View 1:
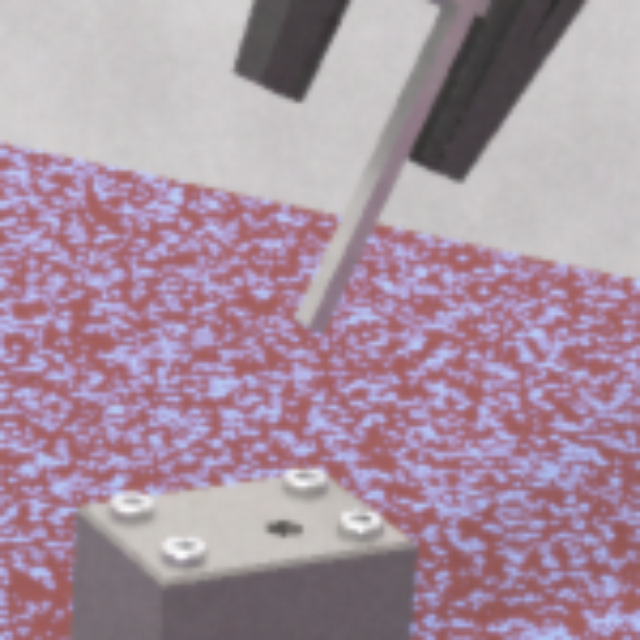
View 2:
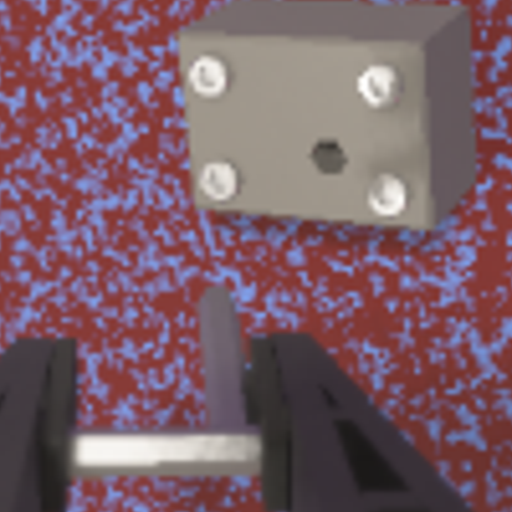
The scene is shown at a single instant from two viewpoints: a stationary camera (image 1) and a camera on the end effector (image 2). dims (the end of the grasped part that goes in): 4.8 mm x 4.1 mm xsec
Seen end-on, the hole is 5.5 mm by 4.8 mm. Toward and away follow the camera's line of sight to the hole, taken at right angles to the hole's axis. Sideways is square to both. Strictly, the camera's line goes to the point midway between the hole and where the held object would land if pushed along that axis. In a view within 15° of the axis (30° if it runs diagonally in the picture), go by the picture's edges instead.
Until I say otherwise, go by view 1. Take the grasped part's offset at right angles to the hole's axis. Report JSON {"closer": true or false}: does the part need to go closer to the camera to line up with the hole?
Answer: {"closer": false}

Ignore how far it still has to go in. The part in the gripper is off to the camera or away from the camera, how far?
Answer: To the camera, 8.4 mm.

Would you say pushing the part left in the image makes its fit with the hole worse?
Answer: No

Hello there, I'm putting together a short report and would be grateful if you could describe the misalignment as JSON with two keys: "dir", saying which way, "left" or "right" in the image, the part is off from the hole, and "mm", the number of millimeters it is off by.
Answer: {"dir": "right", "mm": 1.6}

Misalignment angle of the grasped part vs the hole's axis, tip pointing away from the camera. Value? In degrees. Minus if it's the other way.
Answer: -20

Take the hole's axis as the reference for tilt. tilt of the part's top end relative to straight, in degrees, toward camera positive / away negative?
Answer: -20°

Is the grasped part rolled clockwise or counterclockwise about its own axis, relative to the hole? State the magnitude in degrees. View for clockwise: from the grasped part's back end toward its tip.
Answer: Can't tell exactly from this view: probably between 8 degrees clockwise and 31 degrees counterclockwise. A closer look or another angle would help.

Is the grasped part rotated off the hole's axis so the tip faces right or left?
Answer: Left

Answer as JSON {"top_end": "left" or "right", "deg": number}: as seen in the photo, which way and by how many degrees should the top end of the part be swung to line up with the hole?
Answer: {"top_end": "left", "deg": 22}
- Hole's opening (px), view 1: (284, 528)
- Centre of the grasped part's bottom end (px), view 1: (308, 328)
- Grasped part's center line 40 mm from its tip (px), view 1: (446, 35)
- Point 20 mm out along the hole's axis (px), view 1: (292, 383)
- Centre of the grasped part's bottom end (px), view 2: (216, 303)
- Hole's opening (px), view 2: (328, 157)
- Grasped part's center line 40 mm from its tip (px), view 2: (232, 430)
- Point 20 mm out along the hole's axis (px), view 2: (267, 211)
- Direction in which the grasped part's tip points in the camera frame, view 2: [-0.02, -0.23, 0.97]
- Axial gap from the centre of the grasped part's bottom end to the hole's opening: 30.6 mm
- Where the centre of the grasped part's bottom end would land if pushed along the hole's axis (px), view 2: (315, 212)
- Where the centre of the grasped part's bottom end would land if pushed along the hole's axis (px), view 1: (295, 555)

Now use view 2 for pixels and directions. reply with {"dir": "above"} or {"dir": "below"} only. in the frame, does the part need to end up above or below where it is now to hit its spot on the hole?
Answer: {"dir": "above"}

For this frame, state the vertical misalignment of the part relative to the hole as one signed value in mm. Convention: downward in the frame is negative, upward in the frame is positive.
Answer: -4.3 mm
